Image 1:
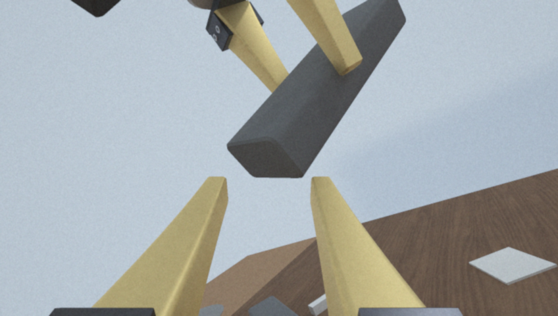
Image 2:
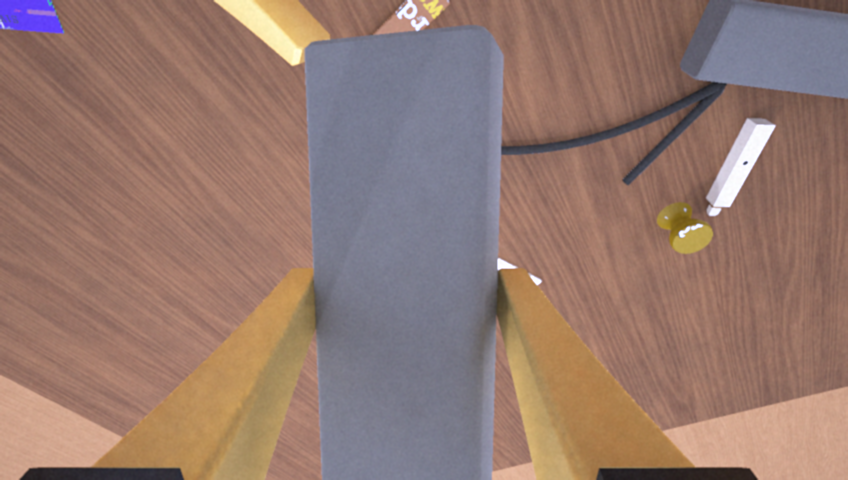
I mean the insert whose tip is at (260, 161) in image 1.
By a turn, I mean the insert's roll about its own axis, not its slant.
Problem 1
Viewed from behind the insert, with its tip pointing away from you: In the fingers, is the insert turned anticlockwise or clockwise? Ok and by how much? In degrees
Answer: Anticlockwise, 18°
